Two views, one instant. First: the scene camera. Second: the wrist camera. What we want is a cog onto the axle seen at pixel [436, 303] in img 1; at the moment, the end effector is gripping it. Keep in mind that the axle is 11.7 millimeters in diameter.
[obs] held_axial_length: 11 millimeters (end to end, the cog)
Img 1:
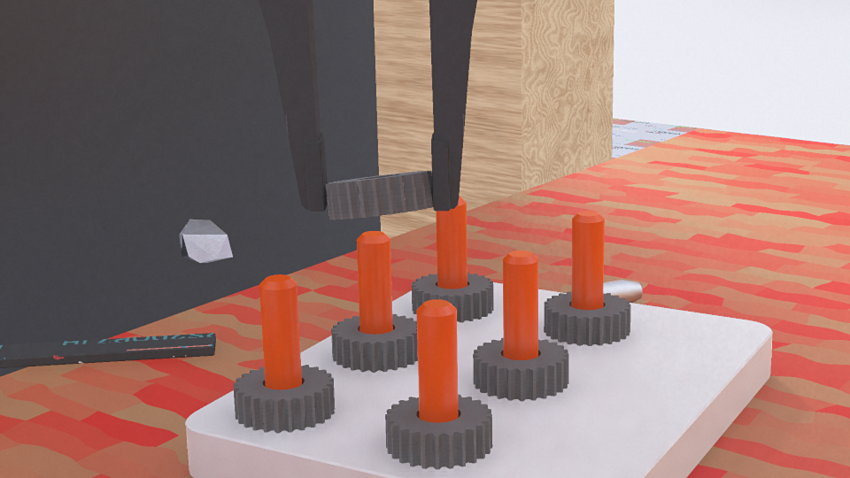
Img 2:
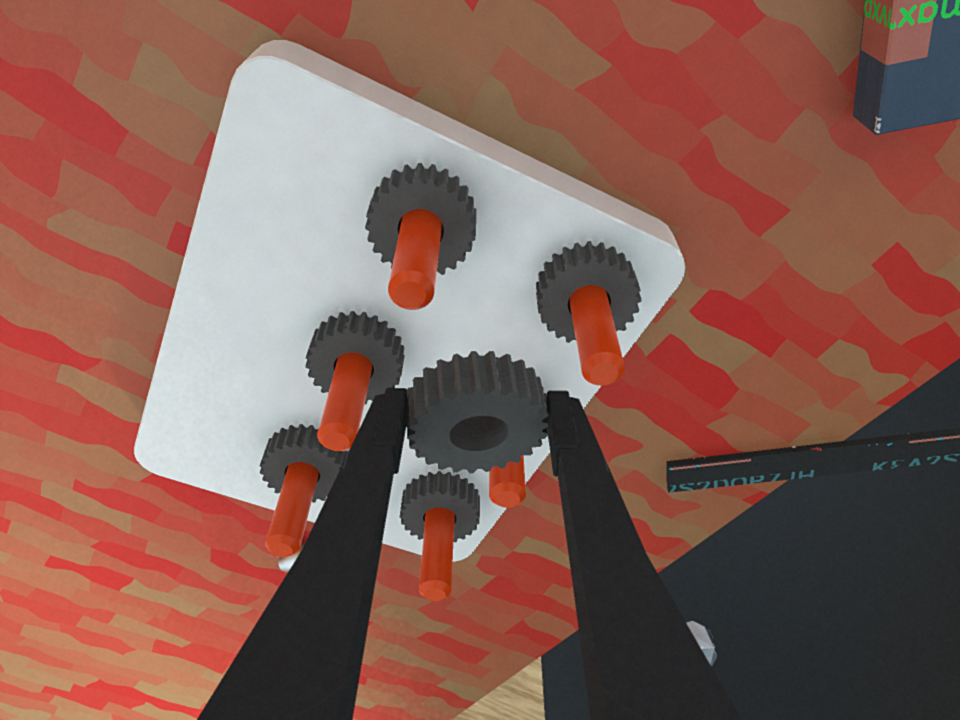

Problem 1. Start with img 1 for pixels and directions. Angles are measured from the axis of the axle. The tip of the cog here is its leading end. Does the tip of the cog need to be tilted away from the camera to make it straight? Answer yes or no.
yes
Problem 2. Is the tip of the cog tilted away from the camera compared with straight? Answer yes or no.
no
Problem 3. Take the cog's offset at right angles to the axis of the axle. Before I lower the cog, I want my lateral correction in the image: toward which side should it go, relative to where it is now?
The right.
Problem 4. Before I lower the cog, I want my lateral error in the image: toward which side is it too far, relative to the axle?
The left.
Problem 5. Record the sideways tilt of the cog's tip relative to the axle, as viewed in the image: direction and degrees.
Right, 5°
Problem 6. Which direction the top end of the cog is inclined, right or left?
It is inclined to the left.
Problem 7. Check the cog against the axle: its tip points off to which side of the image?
Right
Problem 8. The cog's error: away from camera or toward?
Away from the camera.
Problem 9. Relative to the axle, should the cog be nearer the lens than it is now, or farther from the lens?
Nearer
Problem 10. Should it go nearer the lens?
Yes
